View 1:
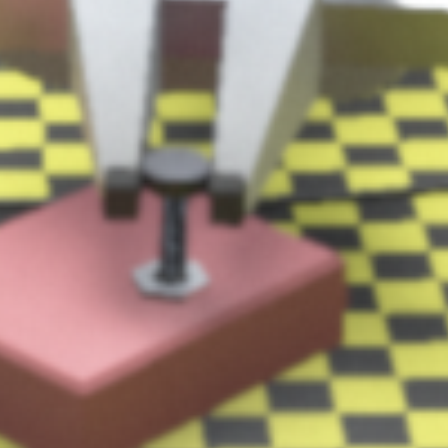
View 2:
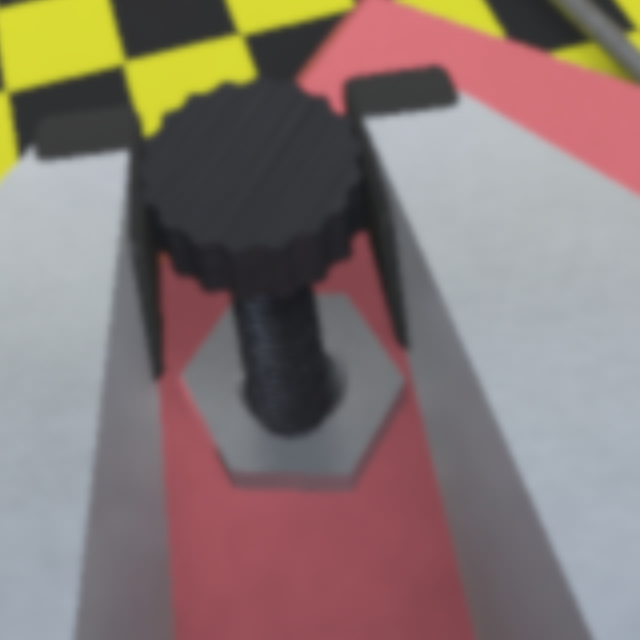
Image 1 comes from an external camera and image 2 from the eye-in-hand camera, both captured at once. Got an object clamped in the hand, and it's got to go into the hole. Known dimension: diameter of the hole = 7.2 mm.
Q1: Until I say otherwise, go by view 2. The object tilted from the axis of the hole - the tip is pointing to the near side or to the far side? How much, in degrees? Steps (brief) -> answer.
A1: If it were straight, the object would be seen about 33° from end-on
It's seen about 35° from end-on
Its top leans 35 - 33 = 2° to the far side, so its tip points to the near side
So: 2 degrees to the near side
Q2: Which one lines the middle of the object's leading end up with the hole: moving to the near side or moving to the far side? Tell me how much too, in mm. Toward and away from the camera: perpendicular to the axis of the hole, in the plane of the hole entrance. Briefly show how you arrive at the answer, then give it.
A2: View 2: tip at [291, 403], hole at [291, 377]
View 1: tip at [172, 270], hole at [170, 276]
Let g be the gap along the axis, d the offset away from view 2's camera, and s the offset to the right in view 2
s ≈ -0.3 mm
In view 2 it looks -1.6 mm out along the axis: 0.55 g + 0.83 d = -1.6
In view 1 it looks 1.2 mm out along the axis: 0.88 g - 0.47 d + 0.04 s = 1.2
Solving: g = 0.3 mm, d = -2.1 mm
So: 2.1 mm to the far side
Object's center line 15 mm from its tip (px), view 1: [175, 206]
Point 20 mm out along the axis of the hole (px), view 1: [172, 189]
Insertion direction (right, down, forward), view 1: [-0.02, 0.90, 0.43]
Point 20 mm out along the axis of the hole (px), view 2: [263, 193]
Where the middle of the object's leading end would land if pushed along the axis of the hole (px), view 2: [291, 405]
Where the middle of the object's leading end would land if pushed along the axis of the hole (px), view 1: [172, 271]
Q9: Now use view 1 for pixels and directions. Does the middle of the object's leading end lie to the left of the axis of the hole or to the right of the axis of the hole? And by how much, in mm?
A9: 0.4 mm right
